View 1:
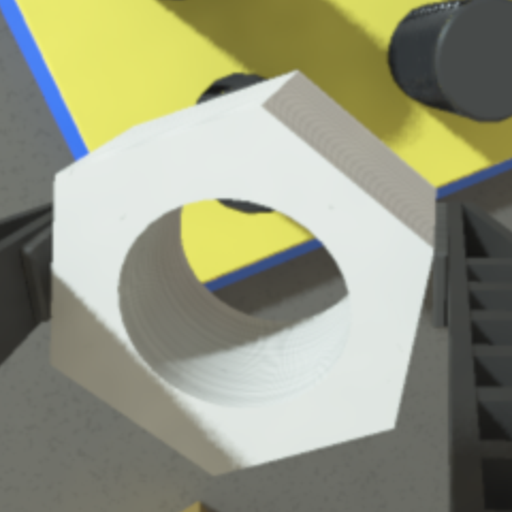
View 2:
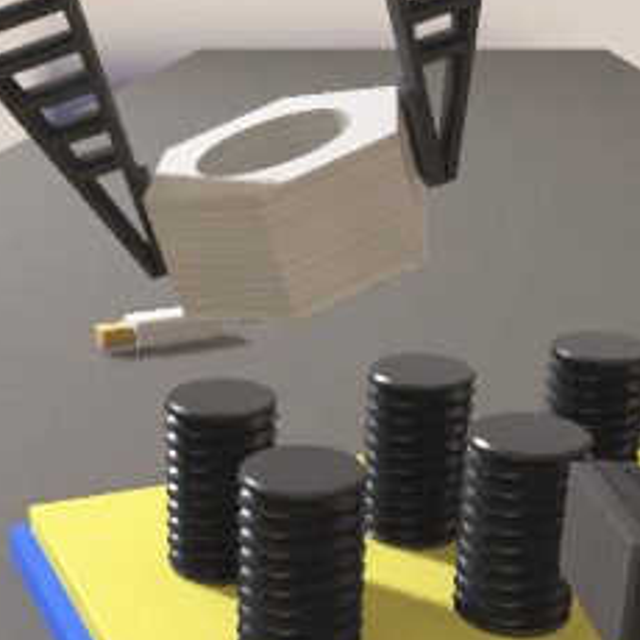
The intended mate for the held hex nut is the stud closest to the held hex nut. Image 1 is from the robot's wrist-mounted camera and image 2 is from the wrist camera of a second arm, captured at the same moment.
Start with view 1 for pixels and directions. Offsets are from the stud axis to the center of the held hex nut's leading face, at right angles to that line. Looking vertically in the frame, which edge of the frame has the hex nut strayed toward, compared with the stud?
The bottom edge
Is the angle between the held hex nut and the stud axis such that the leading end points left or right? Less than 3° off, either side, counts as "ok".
right
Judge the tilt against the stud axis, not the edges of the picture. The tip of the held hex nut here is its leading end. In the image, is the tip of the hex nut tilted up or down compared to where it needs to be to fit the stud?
up
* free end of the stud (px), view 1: (257, 150)
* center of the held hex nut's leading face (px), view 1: (275, 237)
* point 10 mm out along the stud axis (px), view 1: (262, 158)
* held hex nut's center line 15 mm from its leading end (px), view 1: (247, 287)
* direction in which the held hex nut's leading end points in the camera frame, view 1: [0.03, -0.36, 0.93]
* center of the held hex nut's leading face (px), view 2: (307, 262)
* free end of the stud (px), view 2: (303, 467)
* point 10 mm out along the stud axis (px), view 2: (305, 414)
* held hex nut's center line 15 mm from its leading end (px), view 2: (281, 174)
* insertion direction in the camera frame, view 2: [0.01, 0.91, 0.41]
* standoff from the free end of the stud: 38.3 mm
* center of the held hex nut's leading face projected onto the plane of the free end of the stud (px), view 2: (301, 480)
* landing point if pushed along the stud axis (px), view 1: (254, 184)
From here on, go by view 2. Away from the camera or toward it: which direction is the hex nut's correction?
Away from the camera.
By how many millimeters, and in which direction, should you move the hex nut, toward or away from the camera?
6.1 mm away from the camera
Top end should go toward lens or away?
away
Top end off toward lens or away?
toward
